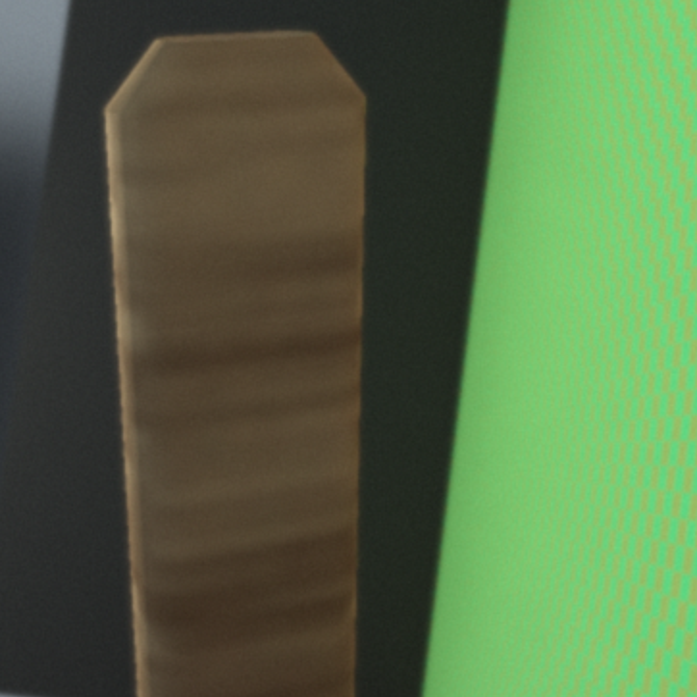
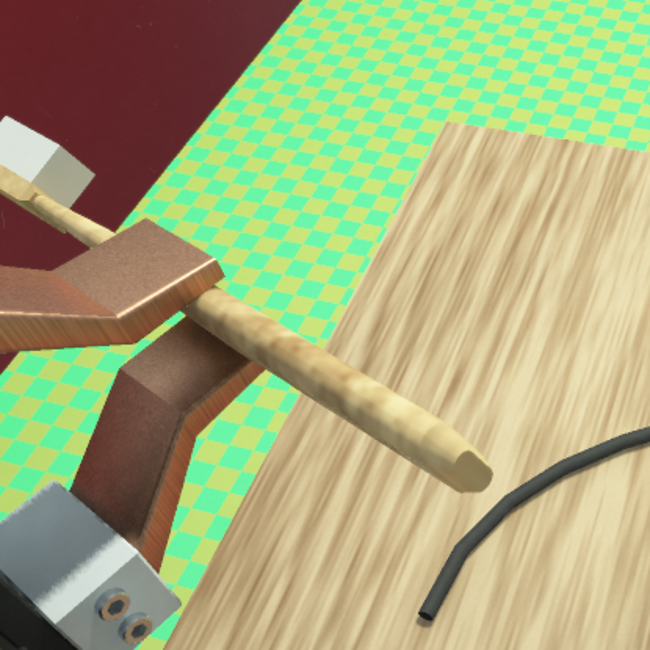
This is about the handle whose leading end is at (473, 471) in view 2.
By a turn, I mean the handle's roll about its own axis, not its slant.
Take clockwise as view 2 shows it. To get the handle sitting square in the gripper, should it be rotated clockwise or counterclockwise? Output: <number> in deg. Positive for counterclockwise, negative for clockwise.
-19.0
